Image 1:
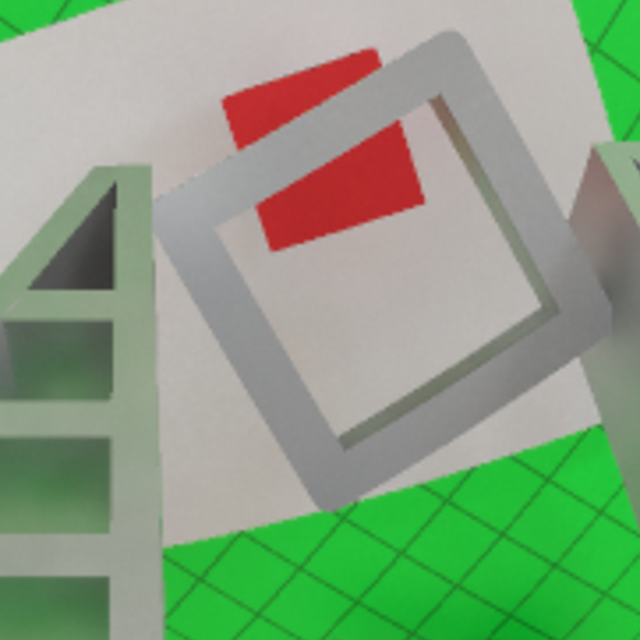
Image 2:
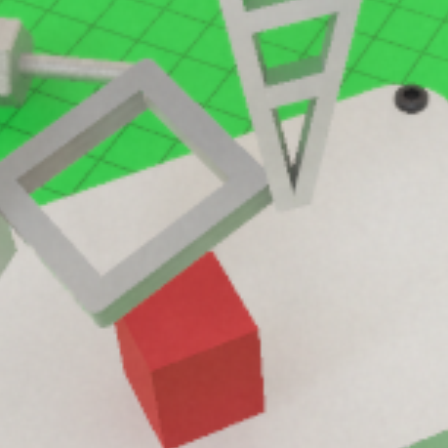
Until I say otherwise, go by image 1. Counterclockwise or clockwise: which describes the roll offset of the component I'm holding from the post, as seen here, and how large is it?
Counterclockwise, 12°.

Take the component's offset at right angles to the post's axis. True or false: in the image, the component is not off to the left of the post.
True

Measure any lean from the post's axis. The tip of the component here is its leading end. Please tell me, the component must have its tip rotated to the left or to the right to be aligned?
To the right.

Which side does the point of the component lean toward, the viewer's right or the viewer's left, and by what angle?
The viewer's left, 10°

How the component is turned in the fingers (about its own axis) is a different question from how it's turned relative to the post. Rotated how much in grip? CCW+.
+28°

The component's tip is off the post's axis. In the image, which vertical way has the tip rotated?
Down

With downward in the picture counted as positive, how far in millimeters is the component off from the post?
+7.9 mm

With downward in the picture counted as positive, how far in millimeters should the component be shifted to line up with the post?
-7.9 mm

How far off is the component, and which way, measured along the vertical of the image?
7.9 mm toward the bottom
